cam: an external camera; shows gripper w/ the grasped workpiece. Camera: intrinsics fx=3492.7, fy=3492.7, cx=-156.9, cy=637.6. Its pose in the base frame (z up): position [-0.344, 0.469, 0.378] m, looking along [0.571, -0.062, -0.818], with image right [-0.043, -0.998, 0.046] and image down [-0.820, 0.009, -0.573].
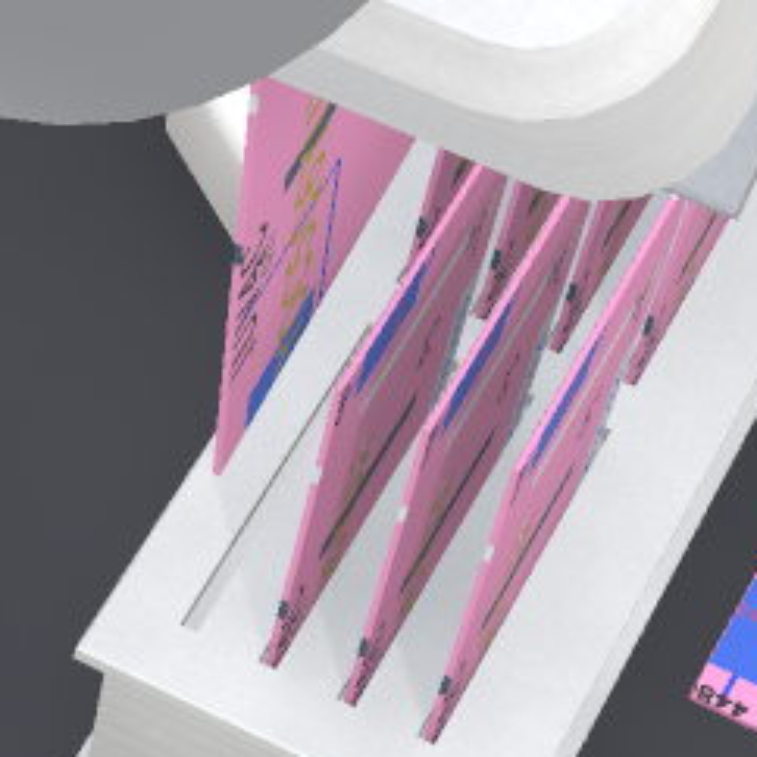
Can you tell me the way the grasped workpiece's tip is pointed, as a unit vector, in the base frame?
[0.14, -0.10, -0.99]

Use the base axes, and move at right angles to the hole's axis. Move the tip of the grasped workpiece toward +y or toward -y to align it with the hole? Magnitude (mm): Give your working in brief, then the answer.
Move to the right ≈ 0.9 mm, along [-0.30, -0.95, 0.00]
Move further from the camera ≈ 5.1 mm, along [0.95, -0.30, 0.00]
y: 0.9 × -0.95 + 5.1 × -0.3 = -2.4 mm
Final answer: -y, 2.4 mm

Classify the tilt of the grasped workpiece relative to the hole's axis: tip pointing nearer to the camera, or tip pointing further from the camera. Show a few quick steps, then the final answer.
Tip at (322, 293)
30 mm back along its center line: (343, 142)
If it were straight, that would be at (366, 110)
The difference has a component of 33.2 px nearer to the camera
At about 6.77 px/mm, that's 33.2 / 6.77 = 4.9 mm
Its rear end leans asin(4.9 / 30) = 9° that way, so its tip points further from the camera
Final answer: Further

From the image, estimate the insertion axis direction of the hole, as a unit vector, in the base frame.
[0.00, 0.00, -1.00]

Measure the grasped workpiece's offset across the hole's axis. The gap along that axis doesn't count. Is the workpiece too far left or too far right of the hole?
left

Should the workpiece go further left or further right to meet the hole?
right

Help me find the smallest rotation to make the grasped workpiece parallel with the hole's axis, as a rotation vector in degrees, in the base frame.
[6, 8, 0]

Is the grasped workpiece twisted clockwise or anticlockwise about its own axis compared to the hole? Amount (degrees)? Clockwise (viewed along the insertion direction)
0°

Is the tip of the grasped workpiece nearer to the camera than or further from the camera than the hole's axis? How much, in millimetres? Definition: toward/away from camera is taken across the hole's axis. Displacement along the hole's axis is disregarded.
Nearer, 5.1 mm

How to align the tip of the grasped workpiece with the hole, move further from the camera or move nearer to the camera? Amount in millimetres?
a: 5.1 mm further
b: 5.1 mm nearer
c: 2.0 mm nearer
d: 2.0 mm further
a

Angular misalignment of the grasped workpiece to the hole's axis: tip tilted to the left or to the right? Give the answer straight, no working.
Right

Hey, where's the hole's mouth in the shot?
(286, 472)

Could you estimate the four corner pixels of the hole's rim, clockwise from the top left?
(369, 322), (386, 330), (197, 632), (179, 624)

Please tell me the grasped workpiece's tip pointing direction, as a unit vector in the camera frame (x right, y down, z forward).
[0.05, 0.45, 0.89]

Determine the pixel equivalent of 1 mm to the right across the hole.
8.1

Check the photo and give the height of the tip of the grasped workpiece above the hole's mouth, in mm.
39.5 mm

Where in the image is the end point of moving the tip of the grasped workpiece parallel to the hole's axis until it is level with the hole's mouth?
(272, 501)
